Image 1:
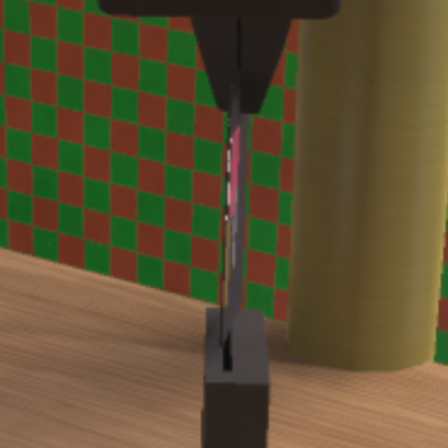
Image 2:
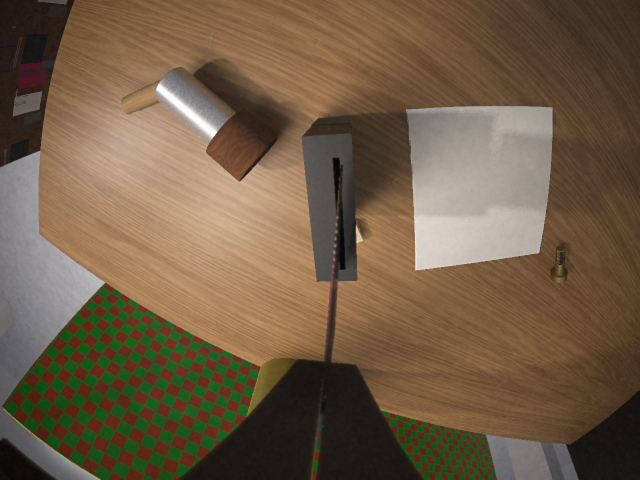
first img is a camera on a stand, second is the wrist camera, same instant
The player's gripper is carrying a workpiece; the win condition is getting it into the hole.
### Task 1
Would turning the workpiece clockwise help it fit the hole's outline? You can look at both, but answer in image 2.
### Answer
No.
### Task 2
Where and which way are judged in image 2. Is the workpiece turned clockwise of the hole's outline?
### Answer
Yes.
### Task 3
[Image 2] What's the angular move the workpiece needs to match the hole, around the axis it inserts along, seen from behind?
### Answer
8 degrees counterclockwise
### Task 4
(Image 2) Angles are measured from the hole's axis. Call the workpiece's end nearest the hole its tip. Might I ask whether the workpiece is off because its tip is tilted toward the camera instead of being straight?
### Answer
Yes
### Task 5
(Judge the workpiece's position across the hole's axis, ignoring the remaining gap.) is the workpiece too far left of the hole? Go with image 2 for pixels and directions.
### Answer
yes
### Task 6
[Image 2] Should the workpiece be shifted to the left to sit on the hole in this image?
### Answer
No
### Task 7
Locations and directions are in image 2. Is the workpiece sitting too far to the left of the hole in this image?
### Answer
Yes
